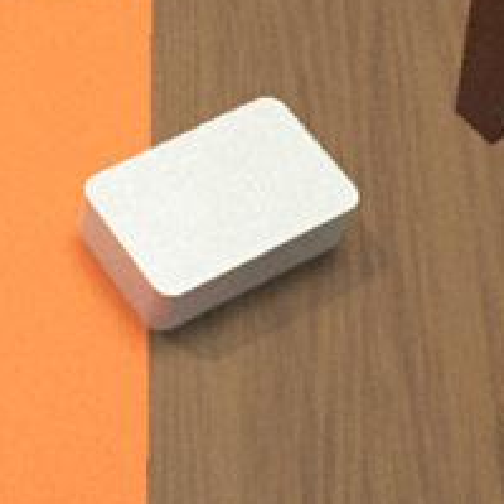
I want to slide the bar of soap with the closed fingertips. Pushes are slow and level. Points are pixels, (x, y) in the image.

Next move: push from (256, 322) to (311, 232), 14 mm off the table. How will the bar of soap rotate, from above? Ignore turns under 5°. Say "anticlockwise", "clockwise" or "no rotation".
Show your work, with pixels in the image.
In the image, it goes mostly up.
The center of mass is at (215, 211).
The push's line passes right of the center of mass.
Pushing up, right of the center of mass, turns it counterclockwise.
Answer: anticlockwise
